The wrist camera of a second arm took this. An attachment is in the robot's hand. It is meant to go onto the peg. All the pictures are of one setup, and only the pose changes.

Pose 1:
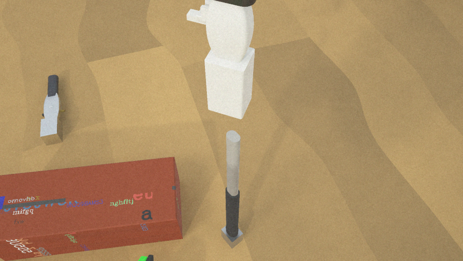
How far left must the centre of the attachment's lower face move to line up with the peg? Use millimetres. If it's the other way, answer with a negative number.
-1.1
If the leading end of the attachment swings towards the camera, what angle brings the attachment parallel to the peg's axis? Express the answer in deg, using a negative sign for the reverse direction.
0
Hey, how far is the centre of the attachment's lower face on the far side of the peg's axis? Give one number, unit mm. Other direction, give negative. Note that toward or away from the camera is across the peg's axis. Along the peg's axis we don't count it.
+1.3
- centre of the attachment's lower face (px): [229, 103]
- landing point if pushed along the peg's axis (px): [229, 133]

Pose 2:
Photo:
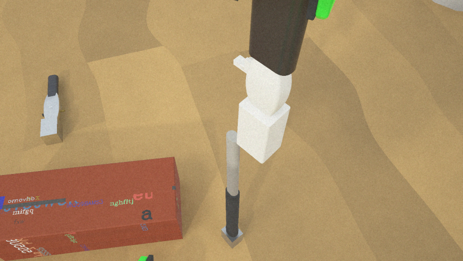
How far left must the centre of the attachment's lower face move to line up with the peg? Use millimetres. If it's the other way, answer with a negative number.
+8.3
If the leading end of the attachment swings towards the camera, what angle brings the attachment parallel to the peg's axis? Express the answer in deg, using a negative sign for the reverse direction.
+2
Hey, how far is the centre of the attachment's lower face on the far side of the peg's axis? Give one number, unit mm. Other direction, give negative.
-6.1
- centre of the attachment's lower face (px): [258, 144]
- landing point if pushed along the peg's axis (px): [257, 153]

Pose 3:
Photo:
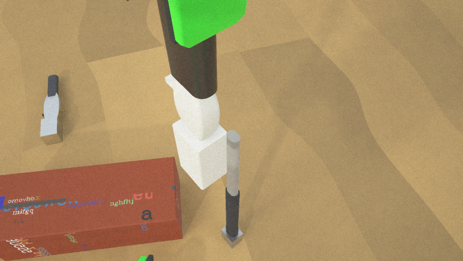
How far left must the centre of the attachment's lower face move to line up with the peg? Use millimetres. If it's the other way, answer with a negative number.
-9.6
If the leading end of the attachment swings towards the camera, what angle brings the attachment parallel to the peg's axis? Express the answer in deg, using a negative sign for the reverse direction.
0
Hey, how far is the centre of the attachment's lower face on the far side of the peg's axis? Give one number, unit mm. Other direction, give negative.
-16.4
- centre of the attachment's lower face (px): [203, 168]
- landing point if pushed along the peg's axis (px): [205, 180]
